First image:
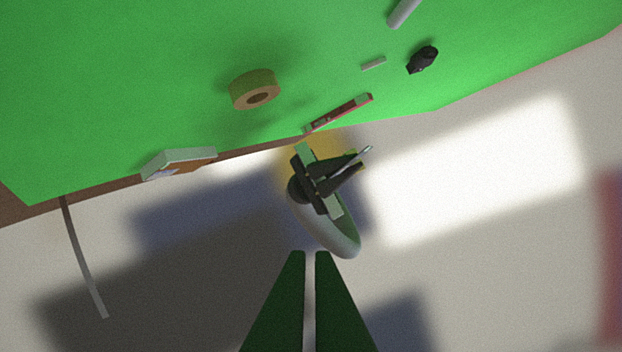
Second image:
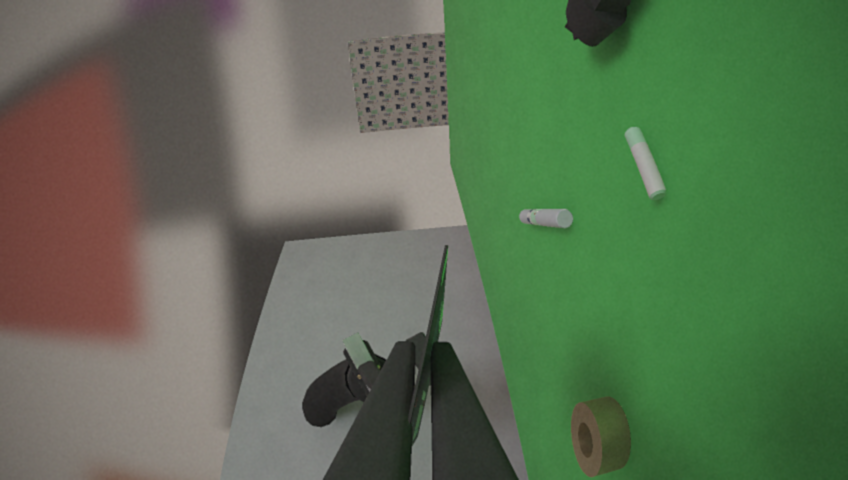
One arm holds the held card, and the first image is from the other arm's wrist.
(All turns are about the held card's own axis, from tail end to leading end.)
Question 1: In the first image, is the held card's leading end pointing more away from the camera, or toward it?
Toward
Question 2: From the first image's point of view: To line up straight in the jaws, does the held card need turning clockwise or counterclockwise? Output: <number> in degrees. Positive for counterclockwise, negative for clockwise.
-11
